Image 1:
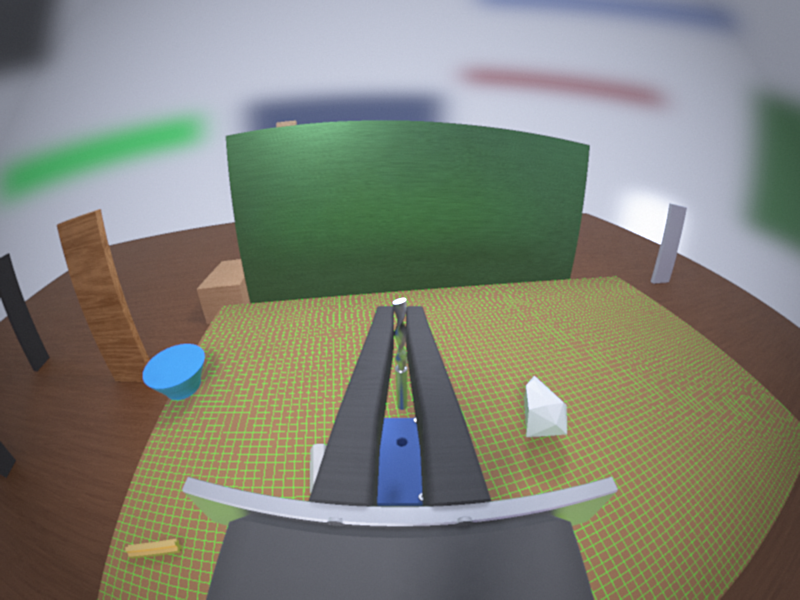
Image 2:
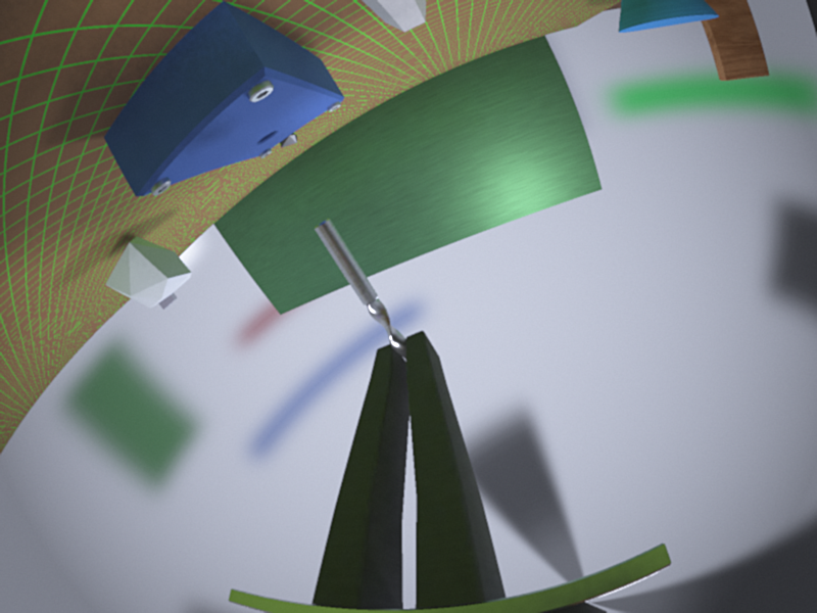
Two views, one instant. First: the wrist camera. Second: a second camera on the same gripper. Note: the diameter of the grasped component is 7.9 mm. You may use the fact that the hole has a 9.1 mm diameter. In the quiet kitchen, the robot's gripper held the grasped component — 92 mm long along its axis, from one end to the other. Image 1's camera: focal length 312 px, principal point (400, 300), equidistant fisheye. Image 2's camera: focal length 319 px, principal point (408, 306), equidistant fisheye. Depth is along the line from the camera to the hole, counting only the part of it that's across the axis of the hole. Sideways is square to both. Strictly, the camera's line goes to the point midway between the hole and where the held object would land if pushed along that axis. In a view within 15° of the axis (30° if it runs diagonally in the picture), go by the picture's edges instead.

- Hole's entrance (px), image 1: (401, 442)
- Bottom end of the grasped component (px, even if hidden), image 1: (402, 406)
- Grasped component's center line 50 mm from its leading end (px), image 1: (400, 357)
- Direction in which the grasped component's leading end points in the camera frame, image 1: [0.02, 0.84, 0.55]
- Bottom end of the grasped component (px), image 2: (321, 222)
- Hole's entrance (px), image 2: (267, 137)
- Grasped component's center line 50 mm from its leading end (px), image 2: (381, 316)
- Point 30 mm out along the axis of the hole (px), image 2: (304, 196)
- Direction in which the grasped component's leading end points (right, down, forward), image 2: [-0.48, -0.80, -0.37]
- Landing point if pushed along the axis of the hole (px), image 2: (267, 137)
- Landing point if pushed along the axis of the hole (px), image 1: (401, 441)

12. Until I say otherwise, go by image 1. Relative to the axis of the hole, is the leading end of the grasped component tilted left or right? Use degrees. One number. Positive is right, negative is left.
1.1

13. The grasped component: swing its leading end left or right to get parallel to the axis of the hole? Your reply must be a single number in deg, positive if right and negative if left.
-1.1

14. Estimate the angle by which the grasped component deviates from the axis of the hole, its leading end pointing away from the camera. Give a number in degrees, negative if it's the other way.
5.8

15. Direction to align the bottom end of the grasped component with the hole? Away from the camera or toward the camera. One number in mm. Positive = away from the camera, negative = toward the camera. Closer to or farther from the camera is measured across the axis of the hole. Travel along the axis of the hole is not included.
-1
